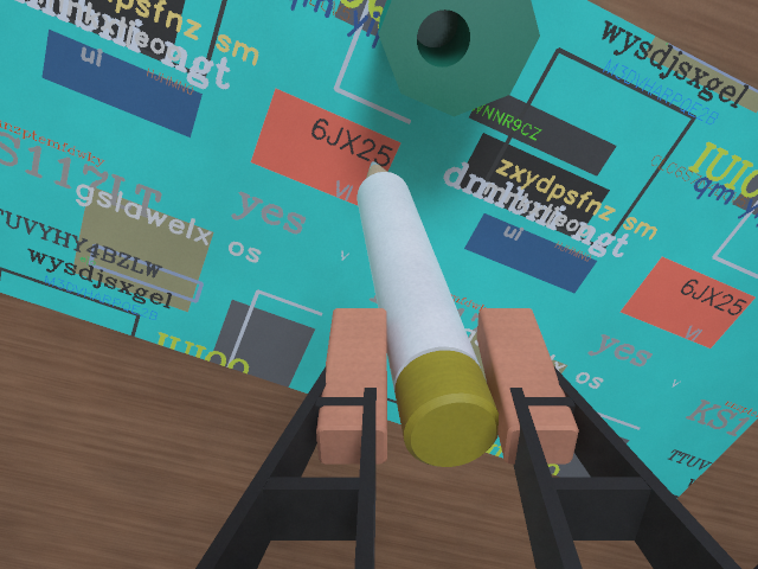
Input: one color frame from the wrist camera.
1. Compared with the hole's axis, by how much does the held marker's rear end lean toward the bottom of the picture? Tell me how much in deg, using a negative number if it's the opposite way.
0
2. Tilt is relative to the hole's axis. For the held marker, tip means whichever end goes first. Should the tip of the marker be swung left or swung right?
It should be swung right.
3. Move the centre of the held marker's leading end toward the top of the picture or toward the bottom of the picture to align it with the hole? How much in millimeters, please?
up, 37.5 mm
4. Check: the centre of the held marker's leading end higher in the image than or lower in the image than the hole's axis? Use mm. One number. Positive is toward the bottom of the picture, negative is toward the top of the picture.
37.5
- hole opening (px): (443, 39)
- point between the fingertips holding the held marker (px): (432, 323)
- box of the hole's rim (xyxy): [416, 10, 470, 67]
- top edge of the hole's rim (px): (444, 9)
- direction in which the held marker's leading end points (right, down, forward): [-0.12, -0.51, 0.85]
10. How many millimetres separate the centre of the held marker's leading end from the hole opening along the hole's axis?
Unclear when looking along the axis: about 11 to 34 mm. A side view would settle it.
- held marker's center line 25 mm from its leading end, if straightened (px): (372, 190)
